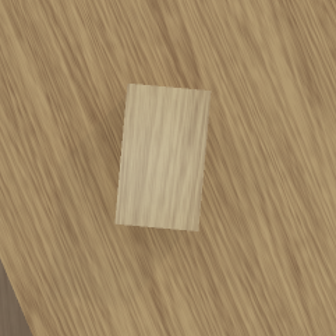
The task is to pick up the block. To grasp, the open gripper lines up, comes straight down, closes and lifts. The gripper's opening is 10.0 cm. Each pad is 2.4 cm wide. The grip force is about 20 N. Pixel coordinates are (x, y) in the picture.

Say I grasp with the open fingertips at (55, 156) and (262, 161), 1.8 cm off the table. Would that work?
Yes
